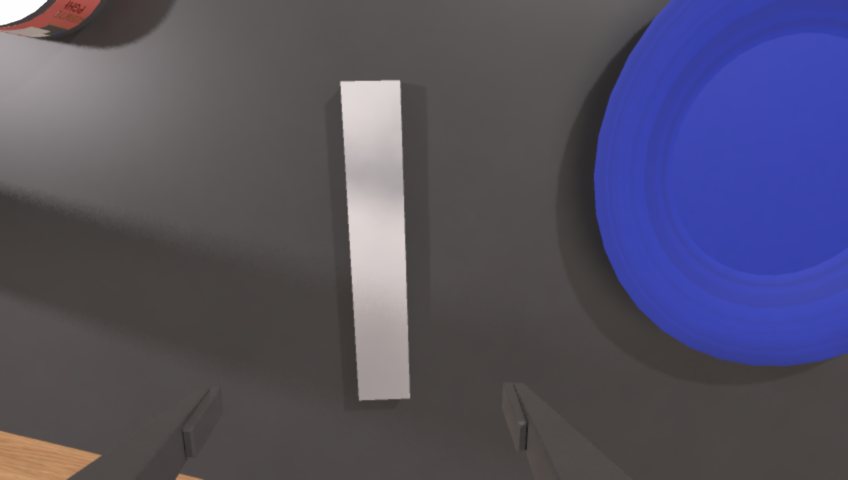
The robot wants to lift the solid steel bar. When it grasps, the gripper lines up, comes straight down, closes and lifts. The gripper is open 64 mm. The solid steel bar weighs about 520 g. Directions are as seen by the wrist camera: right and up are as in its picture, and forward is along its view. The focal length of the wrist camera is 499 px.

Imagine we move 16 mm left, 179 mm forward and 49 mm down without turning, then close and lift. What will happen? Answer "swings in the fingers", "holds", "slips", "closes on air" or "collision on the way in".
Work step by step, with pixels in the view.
Open fingertips: (319, 384) and (428, 383)
Their height above the table: 6 mm
Way in: clear.
The fingers overlap it by 7 mm from their tips.
Width at the pads: 28 mm
Once gripped, the pads press on it head-on.
Weight: about 520 g
Center of mass: (378, 249), 82 mm horizontally from the middle of where it's gripped
That's more twist than the pads can resist.
Answer: swings in the fingers
